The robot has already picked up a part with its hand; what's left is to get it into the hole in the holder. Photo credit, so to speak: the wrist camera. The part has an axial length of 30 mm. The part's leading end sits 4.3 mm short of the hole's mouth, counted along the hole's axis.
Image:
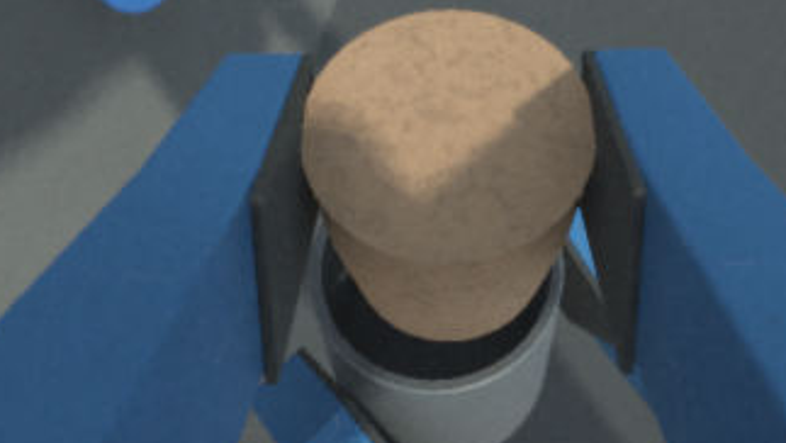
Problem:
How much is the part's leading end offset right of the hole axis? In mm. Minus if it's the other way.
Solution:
1.9

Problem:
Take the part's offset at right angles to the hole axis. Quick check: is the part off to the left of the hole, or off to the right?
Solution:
It's off to the right.

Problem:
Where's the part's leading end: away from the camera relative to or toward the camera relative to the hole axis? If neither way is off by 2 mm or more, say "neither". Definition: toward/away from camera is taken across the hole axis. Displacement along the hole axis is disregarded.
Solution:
neither

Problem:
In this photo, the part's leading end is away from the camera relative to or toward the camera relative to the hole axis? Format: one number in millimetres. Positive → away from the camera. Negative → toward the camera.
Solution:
0.5

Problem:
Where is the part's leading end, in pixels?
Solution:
[450, 243]

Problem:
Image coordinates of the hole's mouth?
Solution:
[437, 261]

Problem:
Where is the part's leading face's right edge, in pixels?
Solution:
[546, 239]

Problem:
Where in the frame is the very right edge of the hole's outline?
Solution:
[551, 256]

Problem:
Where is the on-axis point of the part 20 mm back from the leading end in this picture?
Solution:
[449, 169]

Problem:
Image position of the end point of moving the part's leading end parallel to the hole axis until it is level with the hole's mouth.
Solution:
[450, 257]
